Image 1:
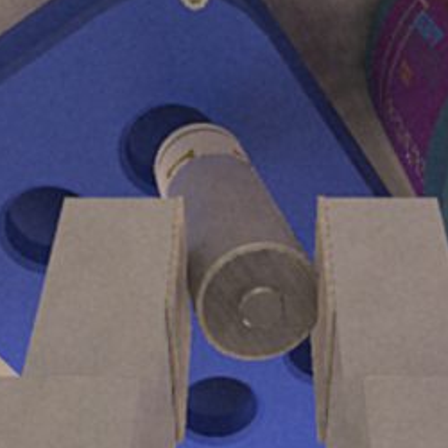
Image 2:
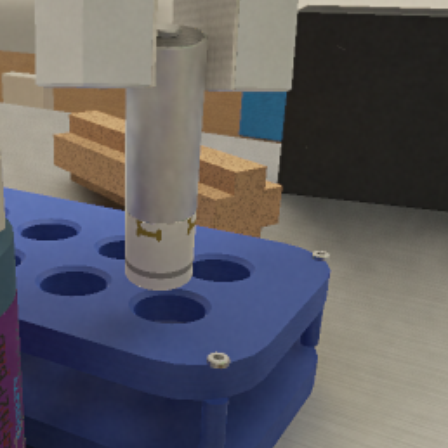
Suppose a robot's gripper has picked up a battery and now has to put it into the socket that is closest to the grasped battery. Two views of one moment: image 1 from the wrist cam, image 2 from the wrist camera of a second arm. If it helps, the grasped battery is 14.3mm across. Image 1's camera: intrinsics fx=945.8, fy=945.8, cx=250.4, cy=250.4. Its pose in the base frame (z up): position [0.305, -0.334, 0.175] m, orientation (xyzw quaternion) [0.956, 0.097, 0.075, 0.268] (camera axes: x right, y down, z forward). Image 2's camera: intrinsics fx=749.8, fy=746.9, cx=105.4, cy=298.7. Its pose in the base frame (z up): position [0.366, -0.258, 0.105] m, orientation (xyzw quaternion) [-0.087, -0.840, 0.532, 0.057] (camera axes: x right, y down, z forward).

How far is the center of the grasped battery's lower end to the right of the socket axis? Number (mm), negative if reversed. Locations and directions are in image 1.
+4
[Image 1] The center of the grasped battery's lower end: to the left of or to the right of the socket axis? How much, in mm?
Right, 4 mm
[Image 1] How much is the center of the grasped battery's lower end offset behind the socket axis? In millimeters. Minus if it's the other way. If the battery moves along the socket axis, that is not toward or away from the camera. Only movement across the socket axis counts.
-1
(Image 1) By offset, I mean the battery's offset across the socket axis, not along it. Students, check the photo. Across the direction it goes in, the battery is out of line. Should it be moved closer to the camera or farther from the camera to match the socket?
Farther
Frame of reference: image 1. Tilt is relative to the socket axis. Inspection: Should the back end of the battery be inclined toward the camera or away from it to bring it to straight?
The back end should be inclined 9° away from the camera.
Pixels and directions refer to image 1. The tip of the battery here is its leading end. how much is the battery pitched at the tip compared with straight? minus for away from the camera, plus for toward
-9°
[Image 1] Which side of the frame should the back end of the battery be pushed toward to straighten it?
Left
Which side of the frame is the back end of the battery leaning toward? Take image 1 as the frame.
Right
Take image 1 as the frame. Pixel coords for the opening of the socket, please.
(173, 151)
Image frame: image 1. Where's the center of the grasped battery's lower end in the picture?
(200, 167)
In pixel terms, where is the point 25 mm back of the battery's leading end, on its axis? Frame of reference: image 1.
(225, 223)
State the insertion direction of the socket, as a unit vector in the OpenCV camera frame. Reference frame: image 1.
[-0.09, -0.53, 0.84]
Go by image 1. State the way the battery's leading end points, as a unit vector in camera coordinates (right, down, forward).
[-0.18, -0.38, 0.91]
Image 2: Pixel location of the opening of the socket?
(169, 305)
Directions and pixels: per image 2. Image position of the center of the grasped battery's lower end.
(158, 272)
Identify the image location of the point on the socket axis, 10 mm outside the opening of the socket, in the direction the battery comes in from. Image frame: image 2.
(171, 263)
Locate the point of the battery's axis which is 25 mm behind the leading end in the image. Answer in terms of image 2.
(162, 165)
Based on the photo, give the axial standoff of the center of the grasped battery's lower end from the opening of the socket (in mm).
9 mm
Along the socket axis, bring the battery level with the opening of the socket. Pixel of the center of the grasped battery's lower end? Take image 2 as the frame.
(157, 311)
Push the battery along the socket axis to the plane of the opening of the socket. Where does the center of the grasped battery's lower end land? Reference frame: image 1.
(197, 142)
